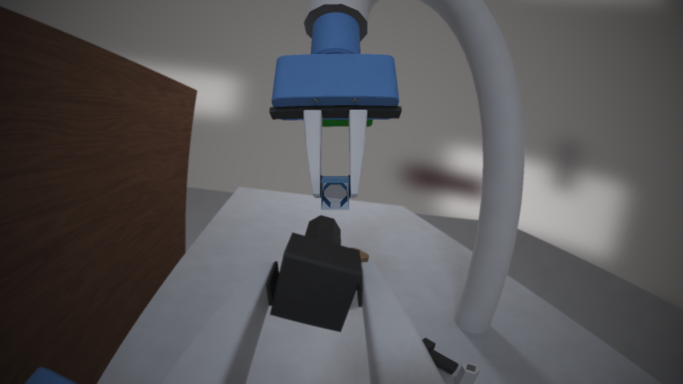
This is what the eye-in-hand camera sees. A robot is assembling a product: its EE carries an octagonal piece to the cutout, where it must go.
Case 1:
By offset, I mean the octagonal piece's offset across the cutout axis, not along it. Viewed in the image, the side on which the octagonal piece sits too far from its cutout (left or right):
Left

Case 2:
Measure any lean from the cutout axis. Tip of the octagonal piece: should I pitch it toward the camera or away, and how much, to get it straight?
Toward, 3°

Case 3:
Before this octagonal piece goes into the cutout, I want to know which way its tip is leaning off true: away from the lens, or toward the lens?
Away from the lens

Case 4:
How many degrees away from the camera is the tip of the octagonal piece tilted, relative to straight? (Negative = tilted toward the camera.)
3°
